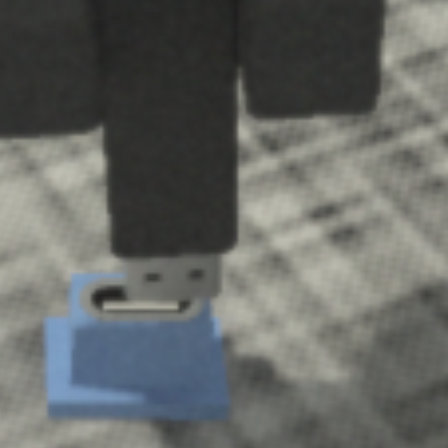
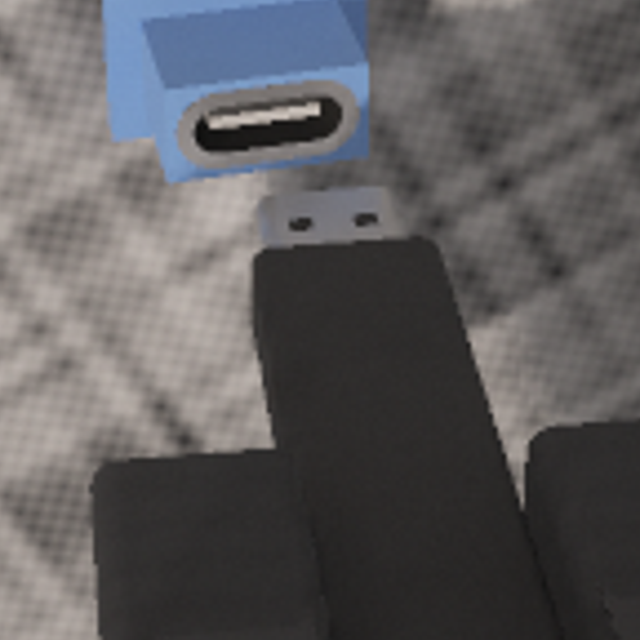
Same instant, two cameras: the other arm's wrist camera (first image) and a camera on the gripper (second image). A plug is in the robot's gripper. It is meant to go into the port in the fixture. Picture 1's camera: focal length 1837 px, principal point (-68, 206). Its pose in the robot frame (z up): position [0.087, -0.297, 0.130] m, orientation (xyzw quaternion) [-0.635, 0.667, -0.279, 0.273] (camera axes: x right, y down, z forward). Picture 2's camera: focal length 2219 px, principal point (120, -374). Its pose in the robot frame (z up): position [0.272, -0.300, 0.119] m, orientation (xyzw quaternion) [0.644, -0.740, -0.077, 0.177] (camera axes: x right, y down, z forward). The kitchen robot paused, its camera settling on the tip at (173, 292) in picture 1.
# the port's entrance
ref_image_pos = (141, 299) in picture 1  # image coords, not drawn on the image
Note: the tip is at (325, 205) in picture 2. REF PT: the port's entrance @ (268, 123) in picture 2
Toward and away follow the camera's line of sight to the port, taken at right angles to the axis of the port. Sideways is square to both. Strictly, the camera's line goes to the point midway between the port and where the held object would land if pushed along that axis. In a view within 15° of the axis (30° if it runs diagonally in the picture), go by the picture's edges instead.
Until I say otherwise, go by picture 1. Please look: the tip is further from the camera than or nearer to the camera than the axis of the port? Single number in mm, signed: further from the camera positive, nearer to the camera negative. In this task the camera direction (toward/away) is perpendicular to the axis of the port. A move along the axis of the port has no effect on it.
-2.7
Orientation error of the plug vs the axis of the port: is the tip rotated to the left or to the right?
Right
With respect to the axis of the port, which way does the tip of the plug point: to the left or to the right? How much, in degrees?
Right, 6°
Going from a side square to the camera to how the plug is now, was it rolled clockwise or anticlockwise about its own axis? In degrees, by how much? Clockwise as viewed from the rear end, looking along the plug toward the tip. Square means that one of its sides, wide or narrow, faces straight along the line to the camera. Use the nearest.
Anticlockwise, 3°
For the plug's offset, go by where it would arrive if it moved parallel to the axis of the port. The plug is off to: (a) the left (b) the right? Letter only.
b
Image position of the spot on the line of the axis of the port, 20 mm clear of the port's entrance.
(158, 131)
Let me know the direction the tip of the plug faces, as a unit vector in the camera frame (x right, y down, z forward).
[0.11, 0.72, 0.69]
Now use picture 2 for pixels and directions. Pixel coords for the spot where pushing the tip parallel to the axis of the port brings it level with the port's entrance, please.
(307, 163)
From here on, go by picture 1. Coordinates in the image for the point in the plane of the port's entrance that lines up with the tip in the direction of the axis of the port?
(169, 326)
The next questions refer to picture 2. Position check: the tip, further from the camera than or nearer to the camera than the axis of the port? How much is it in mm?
Further, 3.7 mm
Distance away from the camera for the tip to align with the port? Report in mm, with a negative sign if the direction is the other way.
-3.7
